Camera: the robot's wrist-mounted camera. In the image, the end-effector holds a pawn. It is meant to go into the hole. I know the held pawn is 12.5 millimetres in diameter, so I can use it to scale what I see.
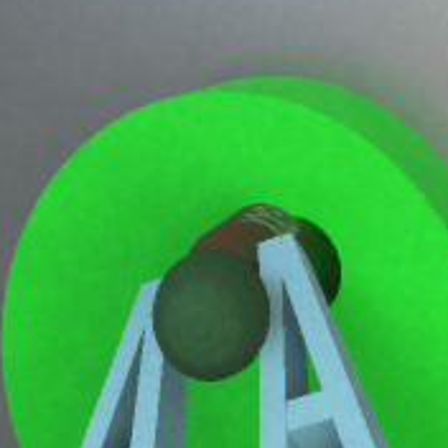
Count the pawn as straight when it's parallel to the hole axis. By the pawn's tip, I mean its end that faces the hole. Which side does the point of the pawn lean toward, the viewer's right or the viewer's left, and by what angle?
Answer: The viewer's left, 7°

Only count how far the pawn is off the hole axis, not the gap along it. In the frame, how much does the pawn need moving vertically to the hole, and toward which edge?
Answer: 1.8 mm, toward the bottom edge

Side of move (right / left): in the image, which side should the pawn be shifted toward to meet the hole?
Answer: Right

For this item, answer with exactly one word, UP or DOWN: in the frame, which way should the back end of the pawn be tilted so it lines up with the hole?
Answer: DOWN

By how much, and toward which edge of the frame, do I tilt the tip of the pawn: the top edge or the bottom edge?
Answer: 6° toward the top edge

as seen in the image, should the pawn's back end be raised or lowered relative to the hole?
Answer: it should be lowered.
